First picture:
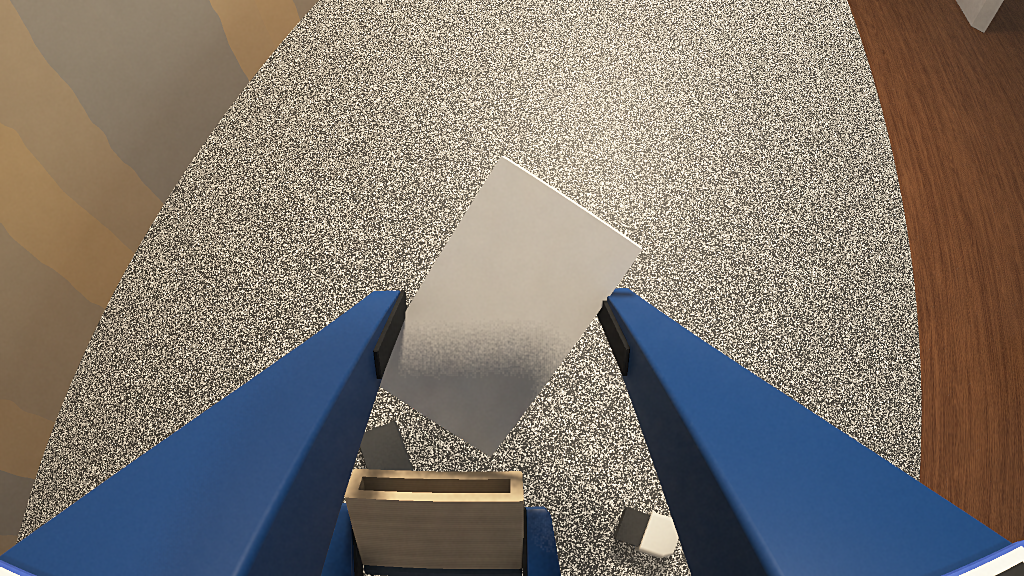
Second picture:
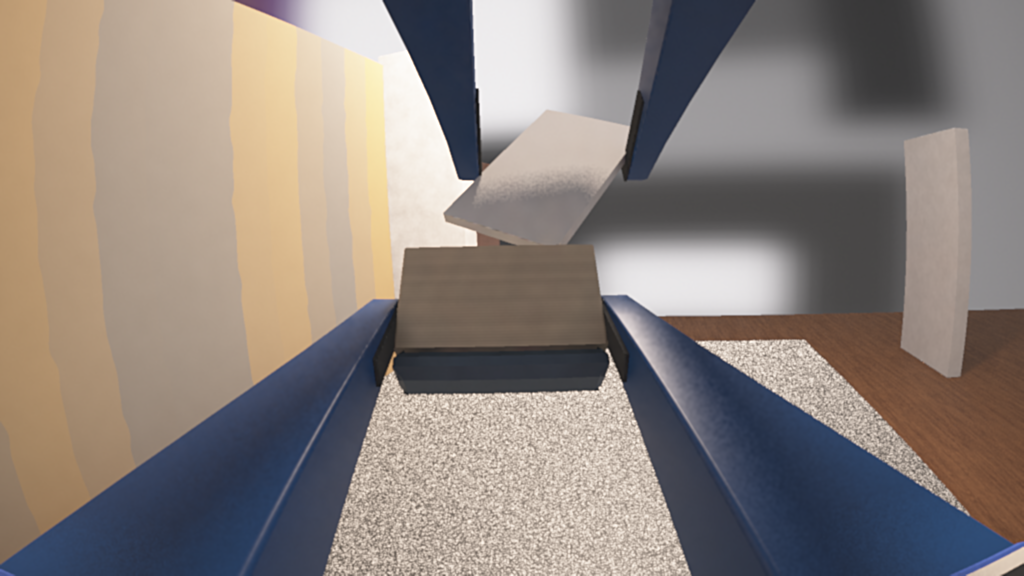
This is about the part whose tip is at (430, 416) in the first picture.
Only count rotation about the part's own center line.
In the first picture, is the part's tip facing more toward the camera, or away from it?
Away
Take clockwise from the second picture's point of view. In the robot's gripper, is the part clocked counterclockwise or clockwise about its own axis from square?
Counterclockwise
